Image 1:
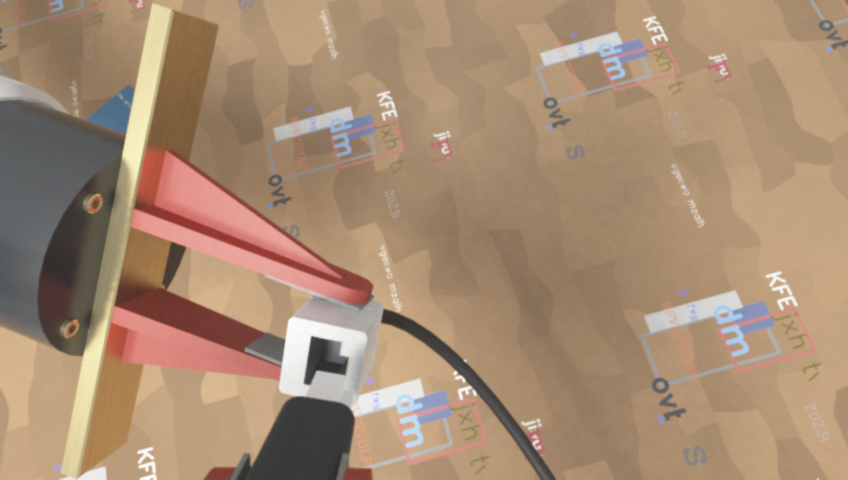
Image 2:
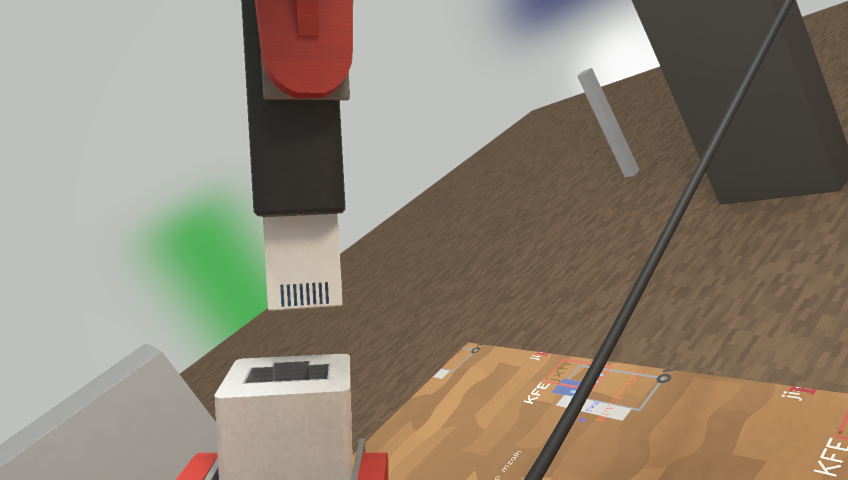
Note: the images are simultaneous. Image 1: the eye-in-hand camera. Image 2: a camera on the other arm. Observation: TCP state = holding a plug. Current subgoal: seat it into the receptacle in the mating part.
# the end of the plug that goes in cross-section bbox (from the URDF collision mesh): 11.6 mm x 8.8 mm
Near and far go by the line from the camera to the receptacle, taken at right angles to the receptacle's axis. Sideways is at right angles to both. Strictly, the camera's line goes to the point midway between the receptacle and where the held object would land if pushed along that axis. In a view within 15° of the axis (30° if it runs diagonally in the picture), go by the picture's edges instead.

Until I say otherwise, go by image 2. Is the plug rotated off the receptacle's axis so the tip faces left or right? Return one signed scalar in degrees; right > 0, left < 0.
1

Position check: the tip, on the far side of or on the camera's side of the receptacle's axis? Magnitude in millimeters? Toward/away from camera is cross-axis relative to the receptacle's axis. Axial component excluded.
far side, 4.1 mm

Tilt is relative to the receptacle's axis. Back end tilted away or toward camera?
away

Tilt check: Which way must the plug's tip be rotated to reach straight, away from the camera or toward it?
The tip must be rotated 5° away from the camera.
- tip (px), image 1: (328, 397)
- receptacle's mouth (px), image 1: (322, 363)
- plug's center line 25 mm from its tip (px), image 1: (306, 459)
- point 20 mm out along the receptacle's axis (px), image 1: (296, 402)
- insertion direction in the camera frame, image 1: [0.10, -0.20, 0.98]
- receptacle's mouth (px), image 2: (288, 373)
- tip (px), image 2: (306, 305)
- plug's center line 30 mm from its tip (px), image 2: (296, 122)
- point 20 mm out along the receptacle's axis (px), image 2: (283, 247)
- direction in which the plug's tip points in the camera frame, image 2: [0.05, 1.00, 0.02]
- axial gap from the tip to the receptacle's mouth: 9.8 mm
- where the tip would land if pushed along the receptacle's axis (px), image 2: (308, 363)
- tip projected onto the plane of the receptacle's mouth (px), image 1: (338, 378)

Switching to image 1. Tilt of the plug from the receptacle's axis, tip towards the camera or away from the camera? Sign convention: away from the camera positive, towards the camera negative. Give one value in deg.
3

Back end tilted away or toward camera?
toward

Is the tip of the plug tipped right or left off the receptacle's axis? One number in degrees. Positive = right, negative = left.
-4

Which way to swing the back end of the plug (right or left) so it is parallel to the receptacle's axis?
left
